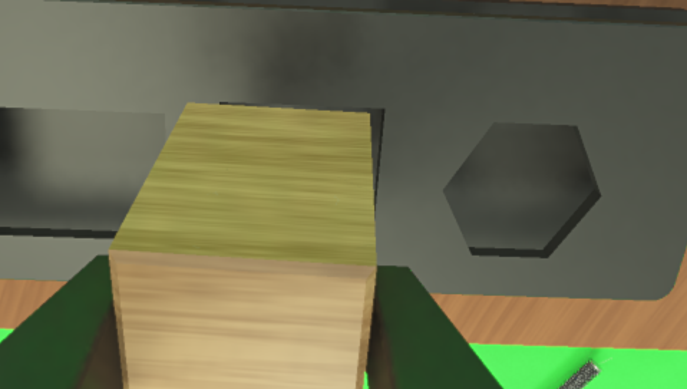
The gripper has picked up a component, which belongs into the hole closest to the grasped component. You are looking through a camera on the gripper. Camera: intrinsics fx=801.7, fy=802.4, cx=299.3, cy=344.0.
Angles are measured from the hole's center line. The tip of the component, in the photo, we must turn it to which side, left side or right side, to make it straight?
left
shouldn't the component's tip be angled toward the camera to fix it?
no
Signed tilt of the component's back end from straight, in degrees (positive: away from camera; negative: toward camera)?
+4°
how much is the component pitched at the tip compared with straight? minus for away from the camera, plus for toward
+4°
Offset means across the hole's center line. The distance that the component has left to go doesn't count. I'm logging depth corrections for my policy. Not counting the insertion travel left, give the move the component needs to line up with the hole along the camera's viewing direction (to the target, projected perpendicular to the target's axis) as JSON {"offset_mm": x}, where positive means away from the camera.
{"offset_mm": 8.2}
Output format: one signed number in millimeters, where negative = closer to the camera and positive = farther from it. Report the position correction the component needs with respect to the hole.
8.2
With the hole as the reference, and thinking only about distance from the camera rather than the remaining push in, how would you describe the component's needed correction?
Further from the camera
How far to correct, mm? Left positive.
-4.7 mm
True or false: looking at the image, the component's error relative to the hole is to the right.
False
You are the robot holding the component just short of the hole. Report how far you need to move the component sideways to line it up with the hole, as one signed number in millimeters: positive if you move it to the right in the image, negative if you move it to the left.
+4.7 mm
